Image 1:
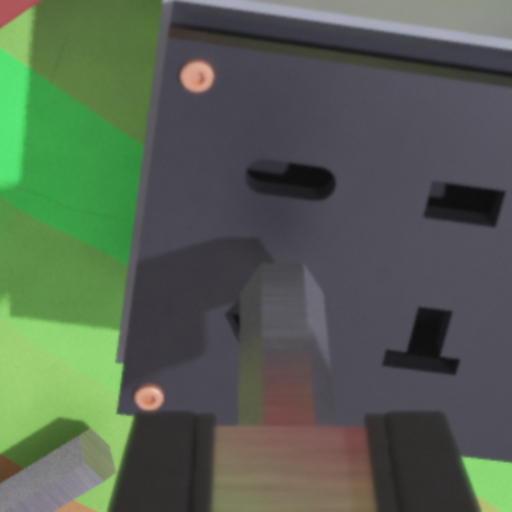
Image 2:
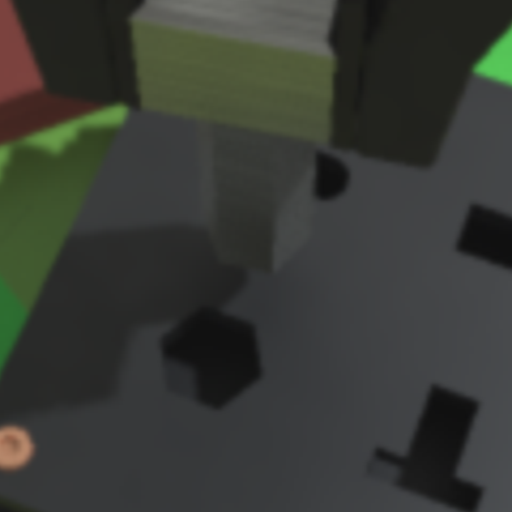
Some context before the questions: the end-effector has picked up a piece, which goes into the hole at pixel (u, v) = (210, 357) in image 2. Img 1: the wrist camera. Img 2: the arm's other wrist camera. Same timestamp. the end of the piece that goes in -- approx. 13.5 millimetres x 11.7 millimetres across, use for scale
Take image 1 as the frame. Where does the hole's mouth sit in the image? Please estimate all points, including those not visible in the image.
(263, 318)
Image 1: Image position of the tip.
(281, 293)
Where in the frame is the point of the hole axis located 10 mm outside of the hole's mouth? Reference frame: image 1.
(263, 353)
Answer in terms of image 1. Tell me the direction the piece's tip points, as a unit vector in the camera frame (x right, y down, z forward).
[0.00, -0.45, 0.89]
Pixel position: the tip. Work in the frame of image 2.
(256, 224)
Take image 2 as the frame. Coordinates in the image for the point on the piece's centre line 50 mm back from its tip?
(255, 10)
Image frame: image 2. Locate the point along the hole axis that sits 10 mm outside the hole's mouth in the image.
(208, 327)
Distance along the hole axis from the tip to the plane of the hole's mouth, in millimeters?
11.8 mm
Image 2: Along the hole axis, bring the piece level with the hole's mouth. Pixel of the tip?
(257, 263)
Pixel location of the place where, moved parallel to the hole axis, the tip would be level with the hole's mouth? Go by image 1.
(280, 254)
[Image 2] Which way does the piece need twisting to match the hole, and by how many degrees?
Clockwise, 9°
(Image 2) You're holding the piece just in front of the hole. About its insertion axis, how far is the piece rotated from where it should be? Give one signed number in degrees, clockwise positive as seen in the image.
-9°
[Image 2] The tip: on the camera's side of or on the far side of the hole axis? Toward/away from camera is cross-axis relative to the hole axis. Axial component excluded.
Far side
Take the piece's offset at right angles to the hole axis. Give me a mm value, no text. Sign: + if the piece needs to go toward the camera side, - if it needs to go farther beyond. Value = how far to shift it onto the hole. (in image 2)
12.3
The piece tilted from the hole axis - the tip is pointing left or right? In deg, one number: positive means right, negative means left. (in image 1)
0
